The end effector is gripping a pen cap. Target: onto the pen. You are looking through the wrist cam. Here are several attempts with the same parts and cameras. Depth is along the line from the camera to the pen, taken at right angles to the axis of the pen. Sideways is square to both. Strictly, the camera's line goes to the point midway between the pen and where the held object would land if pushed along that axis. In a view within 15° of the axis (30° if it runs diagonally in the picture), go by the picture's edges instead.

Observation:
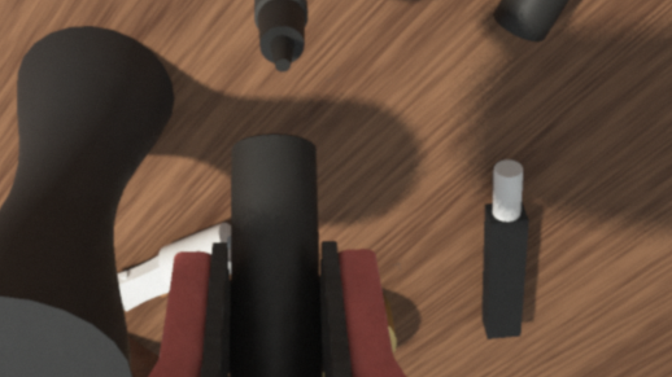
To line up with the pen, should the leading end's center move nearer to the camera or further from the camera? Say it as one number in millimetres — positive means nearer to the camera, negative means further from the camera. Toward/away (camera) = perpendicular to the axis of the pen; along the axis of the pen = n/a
0.0
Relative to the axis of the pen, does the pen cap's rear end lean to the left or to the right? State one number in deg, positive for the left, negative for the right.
1
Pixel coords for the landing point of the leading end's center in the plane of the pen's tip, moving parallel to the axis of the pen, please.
(272, 66)
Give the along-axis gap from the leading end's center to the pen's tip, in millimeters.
20.7

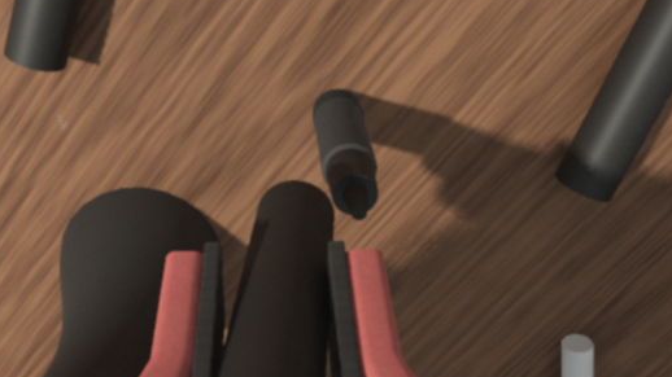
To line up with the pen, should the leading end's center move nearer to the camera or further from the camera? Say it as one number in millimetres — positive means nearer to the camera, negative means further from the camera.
-1.8
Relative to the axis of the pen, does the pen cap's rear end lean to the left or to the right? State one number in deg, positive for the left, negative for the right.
6
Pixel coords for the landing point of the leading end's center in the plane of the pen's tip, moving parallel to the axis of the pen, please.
(295, 211)
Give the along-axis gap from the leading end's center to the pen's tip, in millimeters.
0.7

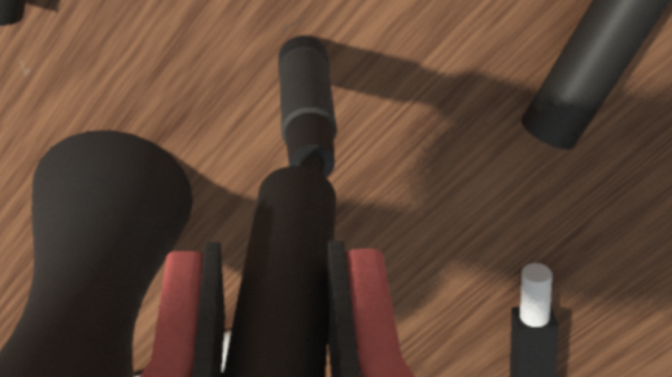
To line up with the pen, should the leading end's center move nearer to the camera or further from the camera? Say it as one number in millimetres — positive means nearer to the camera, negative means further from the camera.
-0.8
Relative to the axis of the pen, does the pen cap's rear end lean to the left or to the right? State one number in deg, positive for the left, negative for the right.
6
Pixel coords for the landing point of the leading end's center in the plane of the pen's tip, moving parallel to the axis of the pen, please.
(296, 183)
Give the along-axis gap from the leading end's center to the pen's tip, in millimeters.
3.4

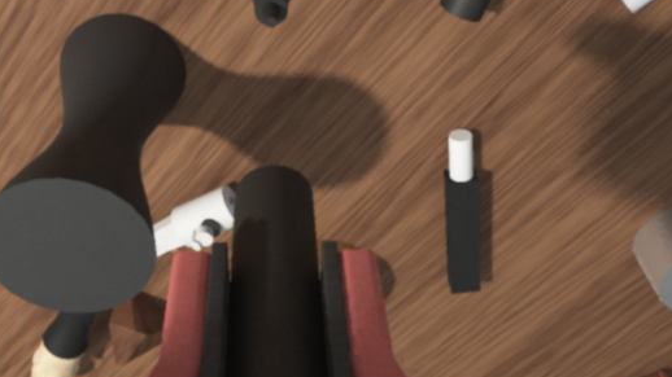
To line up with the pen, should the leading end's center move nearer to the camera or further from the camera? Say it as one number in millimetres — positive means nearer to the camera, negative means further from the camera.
0.0
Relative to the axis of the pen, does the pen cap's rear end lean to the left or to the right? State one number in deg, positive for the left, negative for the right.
0
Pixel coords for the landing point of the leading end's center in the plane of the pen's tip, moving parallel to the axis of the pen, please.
(271, 22)
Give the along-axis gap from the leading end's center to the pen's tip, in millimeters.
59.9

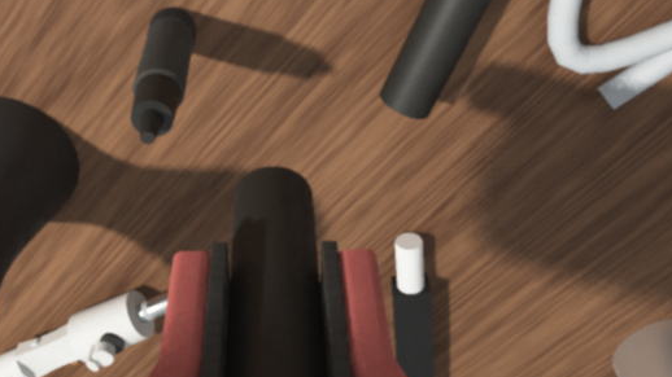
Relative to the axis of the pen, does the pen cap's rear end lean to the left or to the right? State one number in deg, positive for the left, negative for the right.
0
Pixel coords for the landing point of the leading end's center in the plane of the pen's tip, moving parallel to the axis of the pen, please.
(272, 140)
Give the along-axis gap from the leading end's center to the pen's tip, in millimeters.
15.3

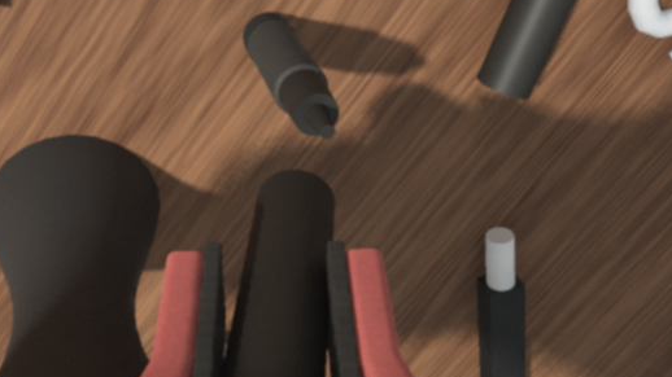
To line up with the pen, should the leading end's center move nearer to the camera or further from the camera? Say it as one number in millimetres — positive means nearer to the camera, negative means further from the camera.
5.2
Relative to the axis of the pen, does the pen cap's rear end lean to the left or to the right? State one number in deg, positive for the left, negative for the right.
18
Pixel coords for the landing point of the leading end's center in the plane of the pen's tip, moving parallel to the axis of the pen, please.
(288, 185)
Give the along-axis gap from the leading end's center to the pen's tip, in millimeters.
4.5

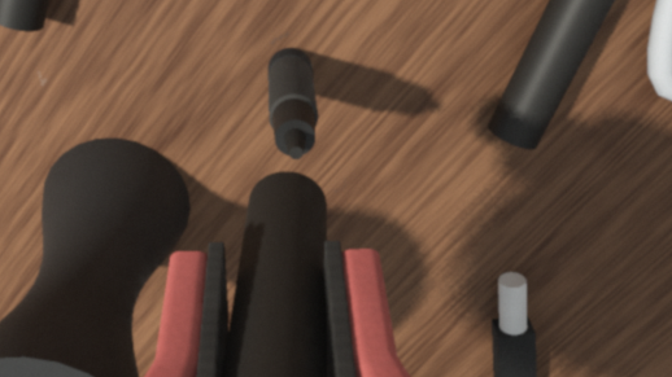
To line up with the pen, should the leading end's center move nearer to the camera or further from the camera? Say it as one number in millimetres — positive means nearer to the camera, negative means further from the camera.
-1.6
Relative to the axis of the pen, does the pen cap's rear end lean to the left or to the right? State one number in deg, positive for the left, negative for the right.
4
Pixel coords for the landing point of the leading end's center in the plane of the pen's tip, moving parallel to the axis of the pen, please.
(284, 145)
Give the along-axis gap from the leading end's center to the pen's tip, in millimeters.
19.9

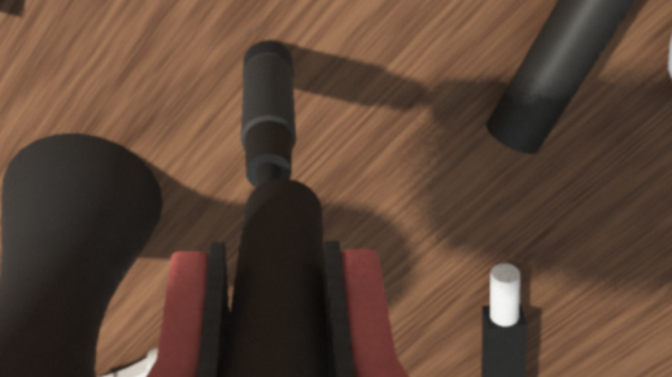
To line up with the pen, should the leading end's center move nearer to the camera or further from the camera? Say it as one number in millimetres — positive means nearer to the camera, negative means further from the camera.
0.3
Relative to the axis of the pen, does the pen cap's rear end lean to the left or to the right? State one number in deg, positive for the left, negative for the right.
3
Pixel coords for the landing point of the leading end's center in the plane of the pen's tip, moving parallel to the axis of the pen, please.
(283, 197)
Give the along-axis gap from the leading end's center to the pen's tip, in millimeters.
3.5
